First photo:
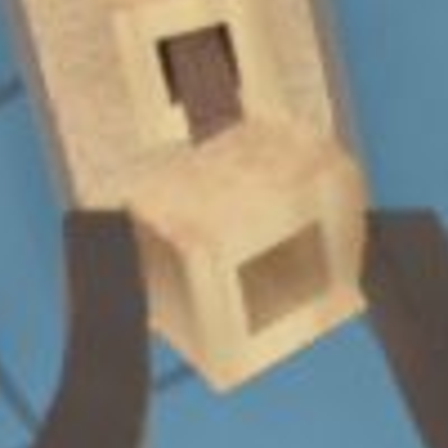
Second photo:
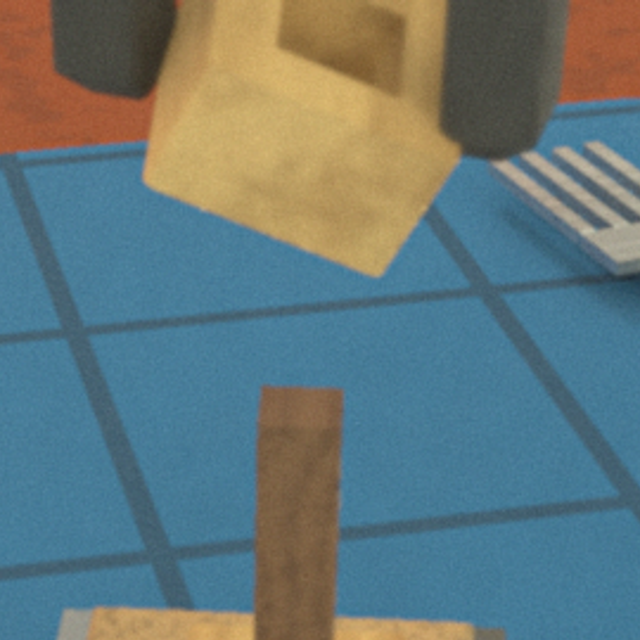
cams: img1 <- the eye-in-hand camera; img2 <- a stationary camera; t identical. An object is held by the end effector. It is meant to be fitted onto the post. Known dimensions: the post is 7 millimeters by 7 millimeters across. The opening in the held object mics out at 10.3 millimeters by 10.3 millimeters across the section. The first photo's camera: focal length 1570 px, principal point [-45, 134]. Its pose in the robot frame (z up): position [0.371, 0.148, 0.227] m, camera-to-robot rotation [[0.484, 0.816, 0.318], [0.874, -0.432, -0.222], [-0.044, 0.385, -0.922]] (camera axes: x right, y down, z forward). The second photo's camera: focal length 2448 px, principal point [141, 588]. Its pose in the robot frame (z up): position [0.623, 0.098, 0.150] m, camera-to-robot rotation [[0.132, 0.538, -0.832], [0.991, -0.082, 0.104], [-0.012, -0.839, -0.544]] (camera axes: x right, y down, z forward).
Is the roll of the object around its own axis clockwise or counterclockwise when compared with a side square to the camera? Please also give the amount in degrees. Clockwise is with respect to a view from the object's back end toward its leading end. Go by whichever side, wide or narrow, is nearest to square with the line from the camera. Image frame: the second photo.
15 deg counterclockwise
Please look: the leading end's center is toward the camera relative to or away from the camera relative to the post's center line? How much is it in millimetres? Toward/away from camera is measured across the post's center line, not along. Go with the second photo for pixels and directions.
2.3 mm away
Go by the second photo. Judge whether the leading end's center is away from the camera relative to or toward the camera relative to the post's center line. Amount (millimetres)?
2.3 mm away
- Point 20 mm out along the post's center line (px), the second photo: [307, 183]
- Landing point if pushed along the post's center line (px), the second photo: [267, 393]
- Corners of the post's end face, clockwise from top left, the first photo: [187, 128], [245, 114], [257, 166], [200, 179]
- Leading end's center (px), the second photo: [271, 151]
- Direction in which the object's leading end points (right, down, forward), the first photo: [-0.43, -0.46, 0.77]
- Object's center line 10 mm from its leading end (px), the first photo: [269, 264]
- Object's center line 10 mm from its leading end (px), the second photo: [326, 59]
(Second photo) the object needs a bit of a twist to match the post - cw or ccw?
cw
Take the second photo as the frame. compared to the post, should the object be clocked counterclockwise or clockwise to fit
clockwise
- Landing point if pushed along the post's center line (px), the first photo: [194, 137]
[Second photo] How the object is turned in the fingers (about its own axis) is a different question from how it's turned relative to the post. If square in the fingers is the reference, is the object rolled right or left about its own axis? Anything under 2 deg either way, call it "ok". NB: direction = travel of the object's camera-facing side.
Right
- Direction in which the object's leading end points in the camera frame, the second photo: [-0.38, 0.58, 0.72]
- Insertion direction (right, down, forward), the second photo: [0.01, 0.84, 0.54]
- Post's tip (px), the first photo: [222, 147]
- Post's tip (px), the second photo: [301, 406]
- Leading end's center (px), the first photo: [214, 215]
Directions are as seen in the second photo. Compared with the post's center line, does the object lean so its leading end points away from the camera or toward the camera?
Away
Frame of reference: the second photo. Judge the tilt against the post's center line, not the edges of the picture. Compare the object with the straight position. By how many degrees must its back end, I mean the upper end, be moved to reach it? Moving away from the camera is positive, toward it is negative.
+17°
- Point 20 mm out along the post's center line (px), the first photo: [243, 220]
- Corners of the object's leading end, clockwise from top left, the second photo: [167, 26], [391, 119], [380, 282], [140, 187]
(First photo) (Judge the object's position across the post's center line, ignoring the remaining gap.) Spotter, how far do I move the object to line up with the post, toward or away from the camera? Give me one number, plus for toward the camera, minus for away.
-2.2 mm
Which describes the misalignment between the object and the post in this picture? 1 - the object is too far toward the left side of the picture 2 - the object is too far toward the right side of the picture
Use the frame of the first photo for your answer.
1
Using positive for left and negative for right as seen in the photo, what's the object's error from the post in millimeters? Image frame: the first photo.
+2.9 mm
